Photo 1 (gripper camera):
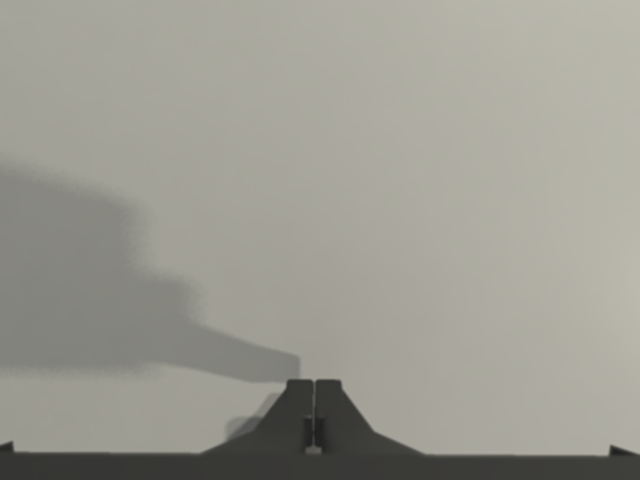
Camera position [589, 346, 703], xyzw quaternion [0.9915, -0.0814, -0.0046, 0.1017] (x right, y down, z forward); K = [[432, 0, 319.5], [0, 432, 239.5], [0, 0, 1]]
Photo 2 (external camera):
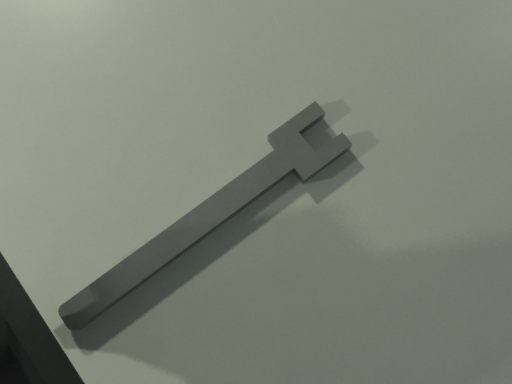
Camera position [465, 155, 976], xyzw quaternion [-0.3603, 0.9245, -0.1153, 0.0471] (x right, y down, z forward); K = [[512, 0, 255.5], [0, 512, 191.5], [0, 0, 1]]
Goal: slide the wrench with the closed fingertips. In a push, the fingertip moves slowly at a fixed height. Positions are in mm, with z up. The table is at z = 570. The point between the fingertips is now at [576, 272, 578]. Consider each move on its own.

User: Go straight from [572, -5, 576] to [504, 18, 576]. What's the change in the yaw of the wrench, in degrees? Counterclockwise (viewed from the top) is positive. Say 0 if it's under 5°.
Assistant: -20

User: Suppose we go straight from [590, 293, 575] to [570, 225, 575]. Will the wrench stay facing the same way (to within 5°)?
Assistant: Yes.

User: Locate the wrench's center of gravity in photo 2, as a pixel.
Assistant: [218, 209]
